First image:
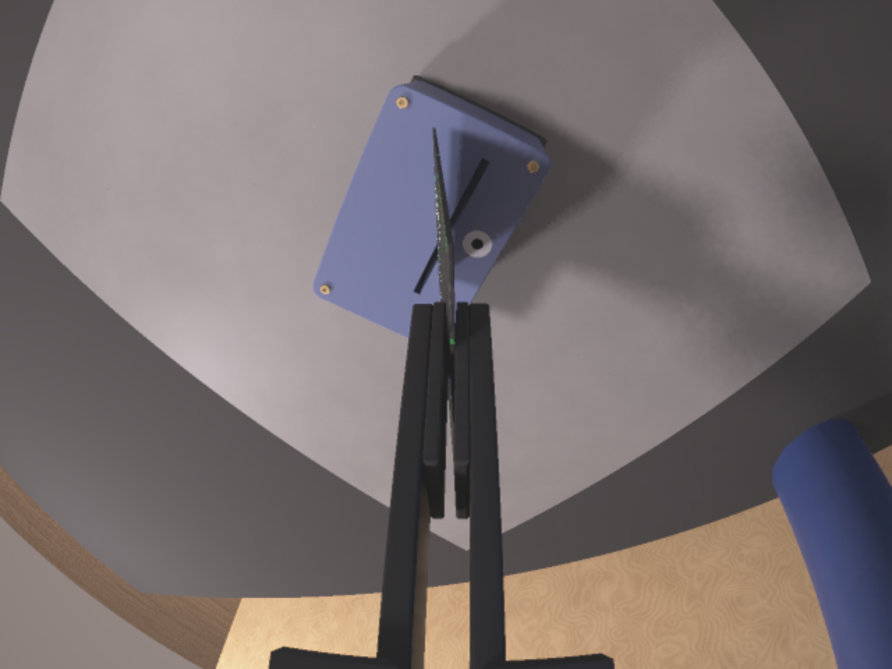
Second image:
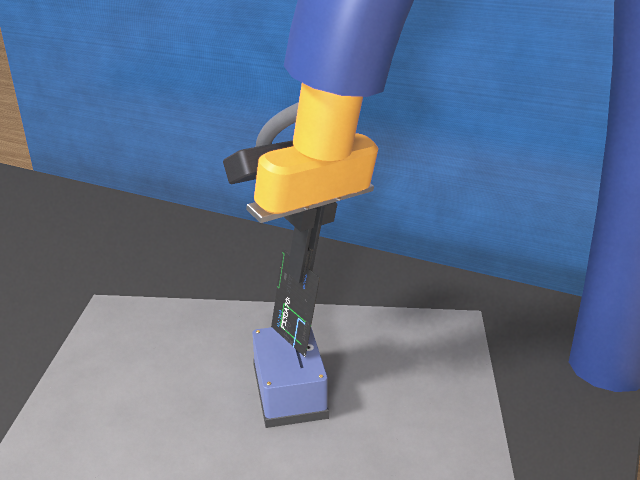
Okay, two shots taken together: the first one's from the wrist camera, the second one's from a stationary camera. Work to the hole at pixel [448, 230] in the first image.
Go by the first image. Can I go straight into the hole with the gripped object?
Not yet. Swing the gripped object's back end 10° to the left, pivoting on its tip. Turn it 27° clockwise, as seen from its back end. Move the gripped object 6.3 mm to the right and 8.0 mm further from the camera. Then guide it straight in.
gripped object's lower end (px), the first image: (437,207)
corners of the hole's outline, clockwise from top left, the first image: (482,157), (490,161), (419,294), (412,291)
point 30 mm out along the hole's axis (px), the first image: (438,265)
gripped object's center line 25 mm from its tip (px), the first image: (440,238)
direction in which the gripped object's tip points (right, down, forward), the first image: [-0.06, -0.59, 0.80]
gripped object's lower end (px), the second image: (287,341)
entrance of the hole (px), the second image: (296,349)
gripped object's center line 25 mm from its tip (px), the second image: (291,319)
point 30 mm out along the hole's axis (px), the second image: (296,323)
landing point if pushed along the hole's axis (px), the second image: (288,345)
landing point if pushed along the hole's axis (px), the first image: (438,203)

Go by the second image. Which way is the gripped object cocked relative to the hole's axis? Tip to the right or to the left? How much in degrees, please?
9° left
